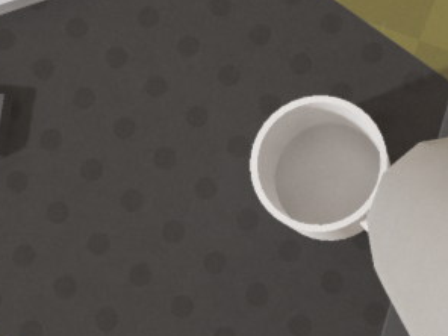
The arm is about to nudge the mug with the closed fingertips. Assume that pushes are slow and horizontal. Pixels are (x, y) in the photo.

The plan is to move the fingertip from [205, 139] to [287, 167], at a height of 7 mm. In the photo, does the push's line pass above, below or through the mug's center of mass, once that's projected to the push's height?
Through it

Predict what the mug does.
It slides along with almost no turn.
